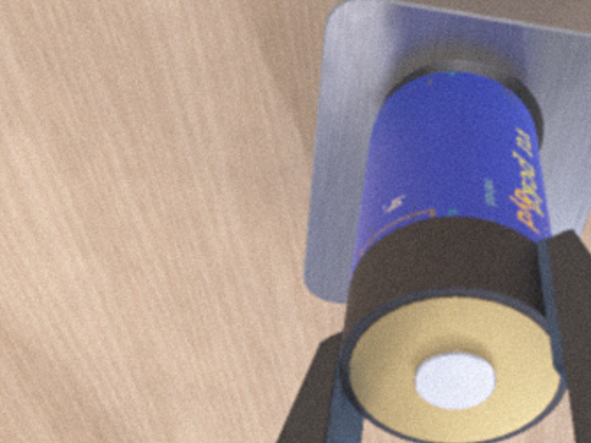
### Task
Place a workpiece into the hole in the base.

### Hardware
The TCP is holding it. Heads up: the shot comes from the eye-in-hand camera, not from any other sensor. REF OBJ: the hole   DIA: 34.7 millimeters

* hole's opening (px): (460, 133)
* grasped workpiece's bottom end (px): (453, 145)
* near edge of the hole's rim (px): (462, 60)
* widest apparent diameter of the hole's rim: 167 px
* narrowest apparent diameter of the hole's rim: 136 px
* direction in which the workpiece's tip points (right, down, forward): [0.00, -0.60, 0.80]

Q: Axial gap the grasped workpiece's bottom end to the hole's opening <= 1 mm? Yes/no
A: no
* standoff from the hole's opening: 7 mm
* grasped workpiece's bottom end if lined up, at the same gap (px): (459, 154)
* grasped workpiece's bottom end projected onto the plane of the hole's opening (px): (454, 124)

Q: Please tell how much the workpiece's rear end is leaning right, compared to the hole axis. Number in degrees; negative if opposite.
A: 1

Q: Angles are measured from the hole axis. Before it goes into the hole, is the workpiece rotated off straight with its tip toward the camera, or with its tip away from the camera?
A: It's rotated with its tip away from the camera.

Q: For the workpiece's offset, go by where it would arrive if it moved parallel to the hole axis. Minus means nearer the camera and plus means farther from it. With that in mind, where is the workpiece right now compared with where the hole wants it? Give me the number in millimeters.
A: -2 mm

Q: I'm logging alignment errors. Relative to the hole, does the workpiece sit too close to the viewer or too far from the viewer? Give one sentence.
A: It sits too close to the viewer.
